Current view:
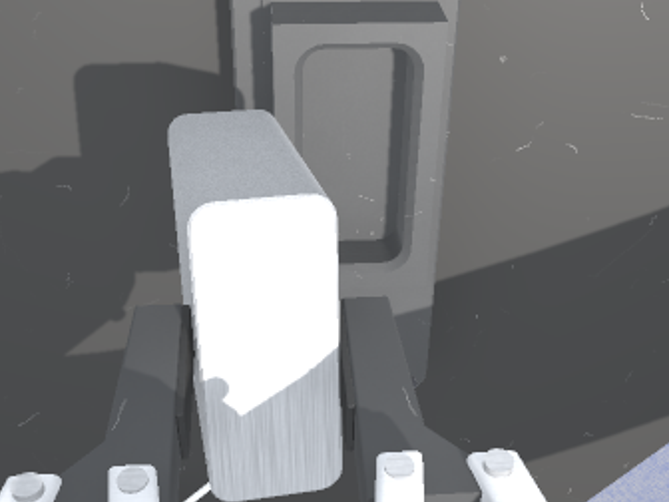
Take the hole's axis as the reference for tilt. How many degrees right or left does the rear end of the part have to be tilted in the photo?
8.2° left.
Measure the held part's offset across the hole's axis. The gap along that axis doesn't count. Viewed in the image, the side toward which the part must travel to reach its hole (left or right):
Right
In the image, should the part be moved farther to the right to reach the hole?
Yes
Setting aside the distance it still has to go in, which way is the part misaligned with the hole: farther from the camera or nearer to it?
Farther
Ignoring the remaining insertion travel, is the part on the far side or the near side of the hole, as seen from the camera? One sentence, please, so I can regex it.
It is on the far side.
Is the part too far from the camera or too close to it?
Too far from the camera, by 6.6 mm.
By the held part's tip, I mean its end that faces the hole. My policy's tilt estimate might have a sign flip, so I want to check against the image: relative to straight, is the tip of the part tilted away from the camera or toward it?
The tip is tilted away from the camera.
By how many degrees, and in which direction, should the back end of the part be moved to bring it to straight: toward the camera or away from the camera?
12.2°, away from the camera
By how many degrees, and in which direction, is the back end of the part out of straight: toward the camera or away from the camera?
12.2°, toward the camera
